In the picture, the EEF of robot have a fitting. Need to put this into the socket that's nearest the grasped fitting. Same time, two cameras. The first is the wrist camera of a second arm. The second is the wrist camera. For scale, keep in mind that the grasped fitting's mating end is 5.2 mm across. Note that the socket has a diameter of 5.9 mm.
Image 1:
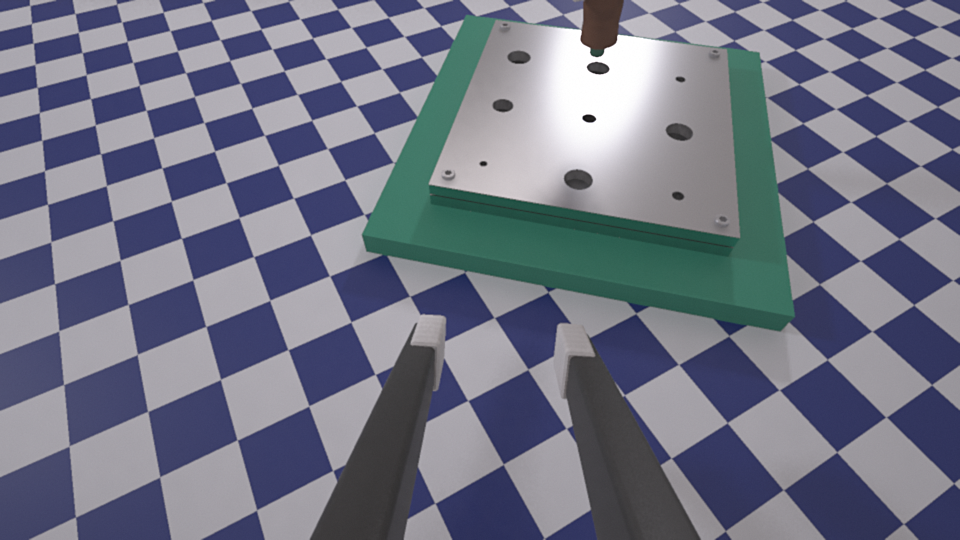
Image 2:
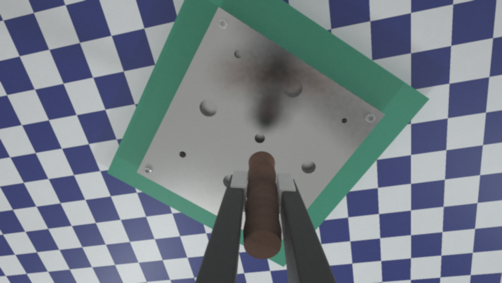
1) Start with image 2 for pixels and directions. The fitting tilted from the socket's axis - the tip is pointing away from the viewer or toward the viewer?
toward
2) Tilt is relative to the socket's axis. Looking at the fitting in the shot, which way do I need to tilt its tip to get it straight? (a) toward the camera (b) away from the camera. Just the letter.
b
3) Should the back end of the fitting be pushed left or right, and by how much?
Left, 3°
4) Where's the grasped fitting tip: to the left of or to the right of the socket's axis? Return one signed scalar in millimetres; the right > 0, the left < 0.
2.2
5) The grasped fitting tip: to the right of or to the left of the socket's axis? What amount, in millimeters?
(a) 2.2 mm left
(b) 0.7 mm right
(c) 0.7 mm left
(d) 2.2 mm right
d
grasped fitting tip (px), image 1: (596, 54)
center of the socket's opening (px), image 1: (589, 118)
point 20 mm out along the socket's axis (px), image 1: (598, 71)
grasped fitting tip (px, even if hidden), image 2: (261, 158)
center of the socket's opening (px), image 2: (259, 138)
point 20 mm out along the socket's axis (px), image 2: (257, 152)
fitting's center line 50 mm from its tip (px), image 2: (262, 227)
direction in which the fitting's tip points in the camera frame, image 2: [0.03, -0.41, 0.91]
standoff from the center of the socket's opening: 27.1 mm
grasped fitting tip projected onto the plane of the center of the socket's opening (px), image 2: (263, 138)
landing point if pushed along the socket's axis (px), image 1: (583, 119)
